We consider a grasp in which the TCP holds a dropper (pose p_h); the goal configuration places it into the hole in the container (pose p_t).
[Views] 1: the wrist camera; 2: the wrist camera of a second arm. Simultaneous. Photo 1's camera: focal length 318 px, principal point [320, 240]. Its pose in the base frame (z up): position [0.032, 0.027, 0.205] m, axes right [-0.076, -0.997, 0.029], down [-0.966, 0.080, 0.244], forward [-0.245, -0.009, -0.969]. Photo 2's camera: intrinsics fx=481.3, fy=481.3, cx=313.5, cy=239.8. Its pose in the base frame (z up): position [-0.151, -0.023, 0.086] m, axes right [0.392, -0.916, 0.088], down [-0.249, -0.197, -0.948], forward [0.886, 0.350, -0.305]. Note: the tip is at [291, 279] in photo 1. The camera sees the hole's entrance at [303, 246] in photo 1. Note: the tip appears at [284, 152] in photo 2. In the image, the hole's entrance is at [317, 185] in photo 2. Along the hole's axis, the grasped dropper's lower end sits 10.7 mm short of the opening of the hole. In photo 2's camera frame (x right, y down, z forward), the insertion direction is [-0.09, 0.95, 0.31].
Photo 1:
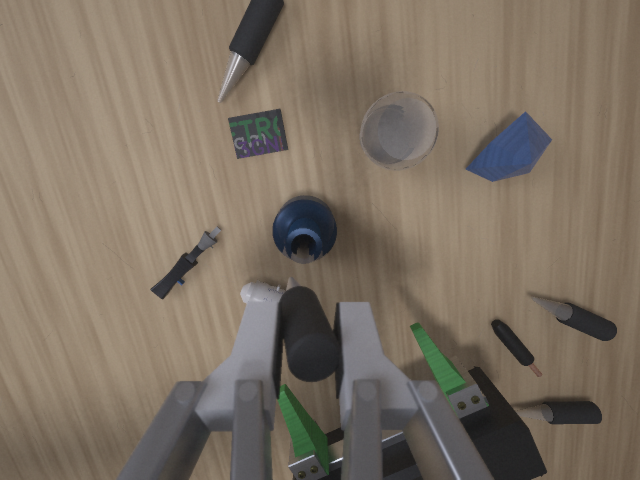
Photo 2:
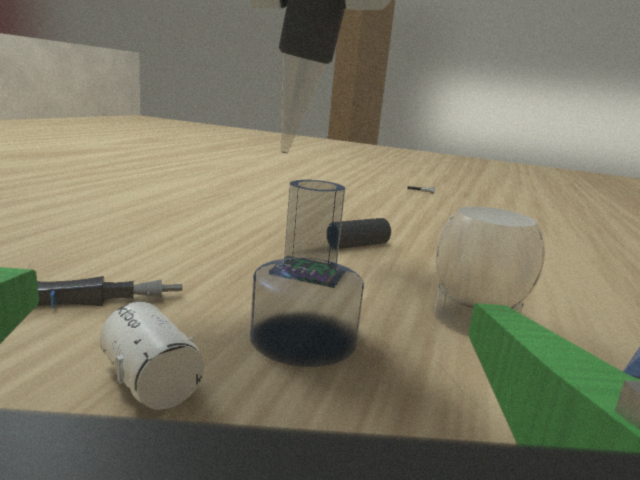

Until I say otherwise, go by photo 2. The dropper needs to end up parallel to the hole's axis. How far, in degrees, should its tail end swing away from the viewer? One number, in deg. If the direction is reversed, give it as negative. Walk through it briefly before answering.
If it were straight, the dropper would be seen about 82° from end-on
It's seen about 78° from end-on
Its tail end leans 82 - 78 = 4° toward the viewer, so its tip points away from the viewer
Final answer: +4
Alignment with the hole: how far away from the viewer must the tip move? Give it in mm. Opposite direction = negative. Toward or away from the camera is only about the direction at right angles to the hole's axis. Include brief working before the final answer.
Photo 2: tip at [284, 152], hole at [317, 185]
Photo 1: tip at [291, 279], hole at [303, 246]
Let g be the gap along the axis, d the offset away from photo 2's camera, and s the offset to the right in photo 2
s ≈ -11.1 mm
In photo 2 it looks 8.8 mm out along the axis: 0.98 g + 0.19 d + 0.01 s = 8.8
In photo 1 it looks 15.7 mm out along the axis: 0.26 g - 0.81 d - 0.53 s = 15.7
Solving: g = 10.8 mm, d = -8.7 mm
Final answer: +8.7
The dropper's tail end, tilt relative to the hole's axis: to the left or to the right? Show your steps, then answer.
Tip at [284, 152]
30 mm back along its center line: [307, 46]
If it were straight, that would be at [291, 44]
The difference has a component of 16.0 px to the right
At about 3.62 px/mm, that's 16.0 / 3.62 = 4.4 mm
Its tail end leans asin(4.4 / 30) = 8° that way, so its tip points to the left
Final answer: right
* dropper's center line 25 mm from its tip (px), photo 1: [297, 301]
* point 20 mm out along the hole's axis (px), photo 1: [302, 258]
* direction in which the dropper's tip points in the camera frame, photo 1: [-0.19, -0.23, 0.95]
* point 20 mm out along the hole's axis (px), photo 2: [323, 121]
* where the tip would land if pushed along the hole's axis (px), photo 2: [281, 187]
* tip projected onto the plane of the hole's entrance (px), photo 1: [292, 271]
